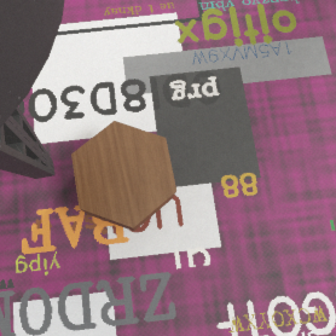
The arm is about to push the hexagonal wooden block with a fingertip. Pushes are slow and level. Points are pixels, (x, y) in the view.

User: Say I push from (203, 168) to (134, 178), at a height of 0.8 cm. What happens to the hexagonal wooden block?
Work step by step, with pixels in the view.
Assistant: In the view, it goes mostly left.
The center of mass is at (124, 177).
The push's line passes through the center of mass.
Pushing left, through the center of mass, slides it with almost no turn.
Answer: It slides along with almost no turn.
